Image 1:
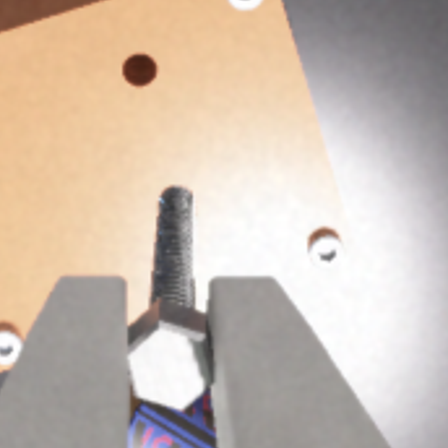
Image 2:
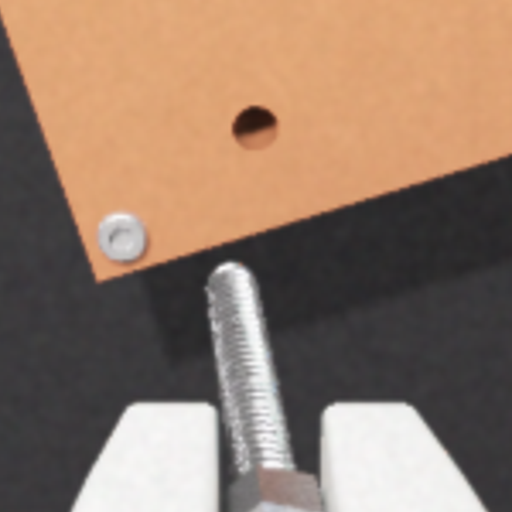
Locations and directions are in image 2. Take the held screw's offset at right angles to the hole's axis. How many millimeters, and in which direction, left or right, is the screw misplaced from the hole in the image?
3.9 mm, left
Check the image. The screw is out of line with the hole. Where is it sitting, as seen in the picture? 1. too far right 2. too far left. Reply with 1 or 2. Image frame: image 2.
2
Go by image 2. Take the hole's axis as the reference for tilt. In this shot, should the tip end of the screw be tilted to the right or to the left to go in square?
It should be tilted to the right.
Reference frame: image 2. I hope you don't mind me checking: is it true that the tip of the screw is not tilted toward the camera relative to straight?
No
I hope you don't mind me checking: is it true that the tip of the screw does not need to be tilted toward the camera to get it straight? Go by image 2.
Yes
